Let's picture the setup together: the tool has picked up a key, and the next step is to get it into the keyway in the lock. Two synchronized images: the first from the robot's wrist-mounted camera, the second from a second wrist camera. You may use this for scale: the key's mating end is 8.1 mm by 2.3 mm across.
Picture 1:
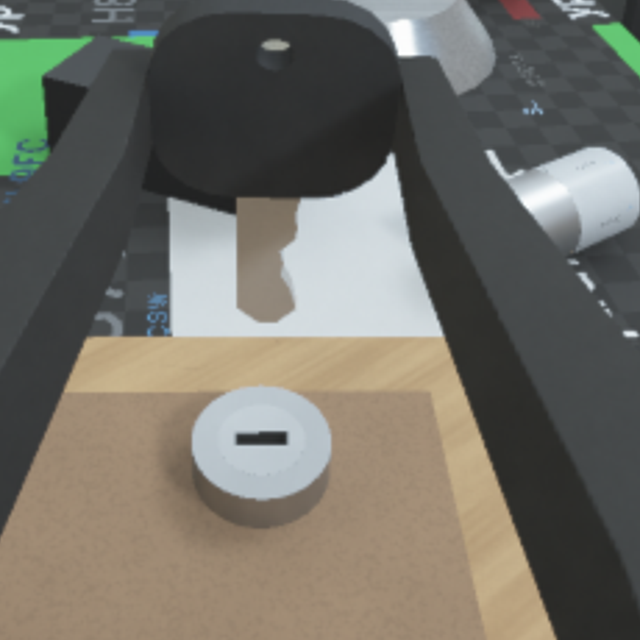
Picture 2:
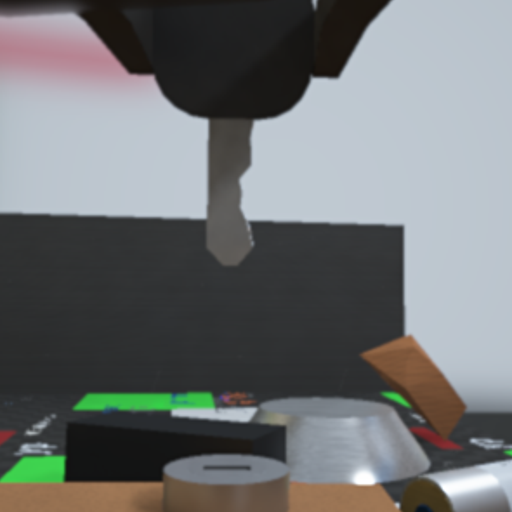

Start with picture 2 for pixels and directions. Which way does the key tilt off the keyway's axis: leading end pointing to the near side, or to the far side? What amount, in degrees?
12 degrees to the far side

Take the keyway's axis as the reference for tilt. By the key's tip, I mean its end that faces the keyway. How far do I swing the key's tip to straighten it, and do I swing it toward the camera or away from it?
12°, toward the camera

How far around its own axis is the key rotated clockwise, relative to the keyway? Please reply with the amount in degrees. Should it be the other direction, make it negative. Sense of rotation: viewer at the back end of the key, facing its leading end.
2

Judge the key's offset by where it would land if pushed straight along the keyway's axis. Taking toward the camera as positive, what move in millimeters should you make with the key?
-11.3 mm

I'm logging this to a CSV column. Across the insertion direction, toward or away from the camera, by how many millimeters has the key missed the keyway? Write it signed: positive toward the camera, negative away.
11.3

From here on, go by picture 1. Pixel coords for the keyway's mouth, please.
(261, 438)

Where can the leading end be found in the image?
(267, 315)

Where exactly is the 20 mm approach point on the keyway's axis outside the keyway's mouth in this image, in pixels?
(264, 345)

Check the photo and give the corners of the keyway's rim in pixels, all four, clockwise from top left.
(235, 432), (287, 432), (288, 445), (235, 446)

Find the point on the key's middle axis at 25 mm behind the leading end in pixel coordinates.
(271, 185)

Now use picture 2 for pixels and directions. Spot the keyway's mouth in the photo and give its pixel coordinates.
(227, 468)

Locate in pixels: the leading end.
(230, 264)

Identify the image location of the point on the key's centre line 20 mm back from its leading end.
(232, 146)

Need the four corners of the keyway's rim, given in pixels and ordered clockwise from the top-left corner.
(203, 466), (250, 466), (250, 470), (202, 470)

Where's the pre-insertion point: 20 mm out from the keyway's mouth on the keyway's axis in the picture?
(229, 354)

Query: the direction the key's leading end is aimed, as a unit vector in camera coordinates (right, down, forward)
[-0.02, 1.00, 0.07]

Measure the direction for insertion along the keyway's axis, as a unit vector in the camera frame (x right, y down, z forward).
[-0.02, 0.99, -0.14]

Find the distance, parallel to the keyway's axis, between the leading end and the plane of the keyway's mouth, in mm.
36.0 mm

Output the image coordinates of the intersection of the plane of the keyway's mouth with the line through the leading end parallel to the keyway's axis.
(225, 484)

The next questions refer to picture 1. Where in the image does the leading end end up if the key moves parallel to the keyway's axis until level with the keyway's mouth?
(262, 499)

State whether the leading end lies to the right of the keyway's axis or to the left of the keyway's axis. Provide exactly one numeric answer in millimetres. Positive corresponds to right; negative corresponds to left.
0.3
